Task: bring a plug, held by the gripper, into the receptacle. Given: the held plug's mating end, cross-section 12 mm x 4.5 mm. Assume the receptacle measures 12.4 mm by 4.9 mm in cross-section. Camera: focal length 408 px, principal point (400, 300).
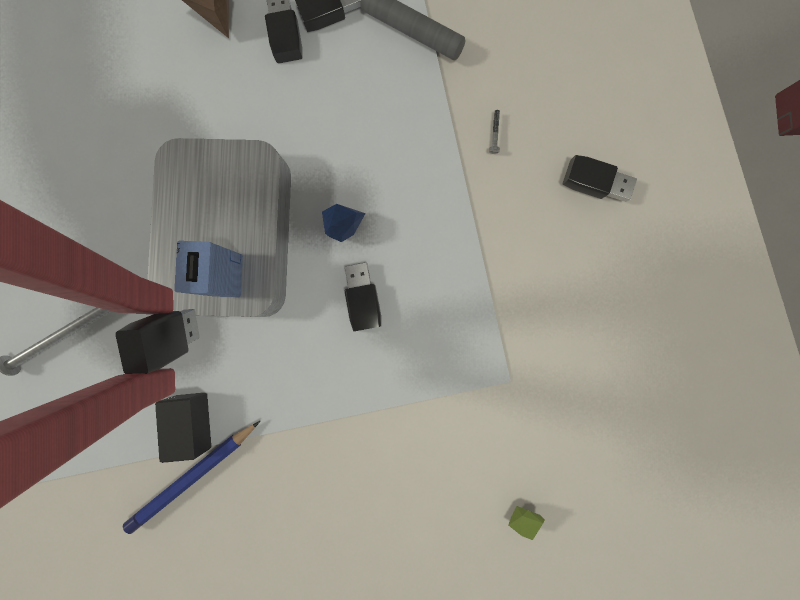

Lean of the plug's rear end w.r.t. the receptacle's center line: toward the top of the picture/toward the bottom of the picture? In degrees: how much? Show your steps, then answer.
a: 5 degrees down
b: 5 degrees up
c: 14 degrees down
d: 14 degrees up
Tip at (192, 323)
30 mm back along its center line: (141, 348)
If it were straight, that would be at (142, 325)
The difference has a component of 23.5 px toward the bottom of the picture
At about 3.12 px/mm, that's 23.5 / 3.12 = 7.5 mm
Its rear end leans asin(7.5 / 30) = 14° that way, so its tip points toward the top of the picture
Answer: c
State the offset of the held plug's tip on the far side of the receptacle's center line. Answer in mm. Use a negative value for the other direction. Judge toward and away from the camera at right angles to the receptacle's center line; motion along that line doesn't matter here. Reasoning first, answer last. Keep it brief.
Tip at (192, 323), receptacle at (192, 266)
Gap along the axis ≈ 5.6 mm
Pushed straight in, it lands at (199, 323)
Its miss has a component of 14.4 px nearer to the camera
Scale that way ≈ 2.4 px/mm
Offset = 14.4 / 2.4 = 6.0 mm
Answer: -6.0
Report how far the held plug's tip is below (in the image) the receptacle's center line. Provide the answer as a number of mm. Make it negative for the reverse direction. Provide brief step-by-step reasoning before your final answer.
Tip at (192, 323), receptacle at (192, 266)
Gap along the axis ≈ 5.6 mm
Pushed straight in, it lands at (199, 323)
Its miss has a component of 55.7 px toward the bottom of the picture
Scale that way ≈ 2.44 px/mm
Offset = 55.7 / 2.44 = 22.8 mm
Answer: 22.8
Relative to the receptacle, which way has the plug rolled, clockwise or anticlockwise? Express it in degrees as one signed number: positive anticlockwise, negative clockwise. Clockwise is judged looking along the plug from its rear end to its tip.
5
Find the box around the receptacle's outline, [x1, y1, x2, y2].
[185, 251, 199, 281]
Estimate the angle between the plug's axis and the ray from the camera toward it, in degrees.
33 degrees
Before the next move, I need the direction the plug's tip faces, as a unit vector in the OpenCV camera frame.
[0.05, -0.21, 0.98]
